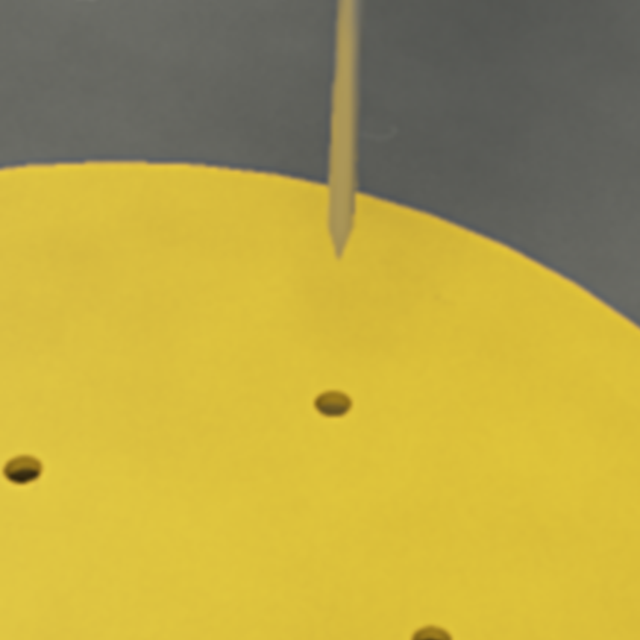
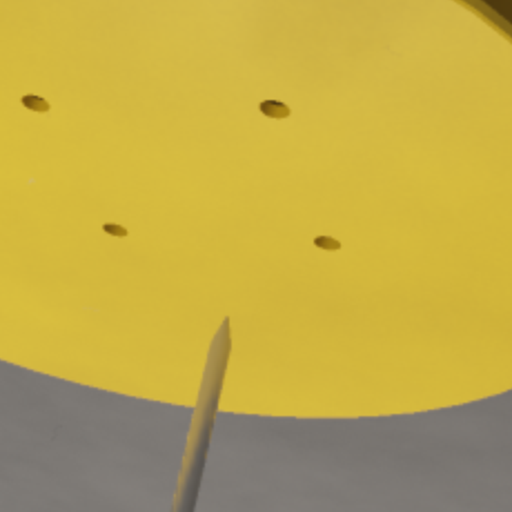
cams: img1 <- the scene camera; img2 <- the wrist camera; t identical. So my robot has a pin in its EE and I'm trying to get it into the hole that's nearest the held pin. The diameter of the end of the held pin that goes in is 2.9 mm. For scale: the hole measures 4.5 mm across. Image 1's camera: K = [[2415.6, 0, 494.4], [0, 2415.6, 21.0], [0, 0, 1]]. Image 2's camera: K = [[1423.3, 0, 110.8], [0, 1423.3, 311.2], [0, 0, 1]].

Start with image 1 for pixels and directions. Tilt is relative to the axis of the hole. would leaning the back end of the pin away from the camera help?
no
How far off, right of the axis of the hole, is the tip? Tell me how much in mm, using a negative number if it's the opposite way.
+0.2
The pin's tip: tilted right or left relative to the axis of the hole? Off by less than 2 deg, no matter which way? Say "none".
none
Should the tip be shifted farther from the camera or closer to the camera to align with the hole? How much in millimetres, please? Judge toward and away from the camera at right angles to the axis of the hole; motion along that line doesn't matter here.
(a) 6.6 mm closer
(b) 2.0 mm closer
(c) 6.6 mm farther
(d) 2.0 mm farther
c
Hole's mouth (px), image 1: (333, 403)
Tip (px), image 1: (338, 258)
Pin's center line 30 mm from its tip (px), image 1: (350, 19)
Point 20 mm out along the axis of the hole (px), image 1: (336, 279)
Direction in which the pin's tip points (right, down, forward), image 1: [-0.07, 0.87, 0.48]
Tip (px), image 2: (227, 317)
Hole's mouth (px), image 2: (274, 109)
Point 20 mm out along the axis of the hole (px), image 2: (243, 234)
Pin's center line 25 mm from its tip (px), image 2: (188, 483)
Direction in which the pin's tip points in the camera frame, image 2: [0.23, -0.83, 0.51]
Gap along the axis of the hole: 29.2 mm
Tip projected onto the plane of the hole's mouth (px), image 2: (272, 134)
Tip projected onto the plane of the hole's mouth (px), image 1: (333, 444)
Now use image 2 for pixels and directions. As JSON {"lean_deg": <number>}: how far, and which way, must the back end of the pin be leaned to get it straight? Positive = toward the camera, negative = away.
{"lean_deg": -8}
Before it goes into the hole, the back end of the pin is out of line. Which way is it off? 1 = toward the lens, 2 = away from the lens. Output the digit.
1
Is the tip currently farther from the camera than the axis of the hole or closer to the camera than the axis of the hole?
Farther
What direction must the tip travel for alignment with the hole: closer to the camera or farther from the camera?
Closer
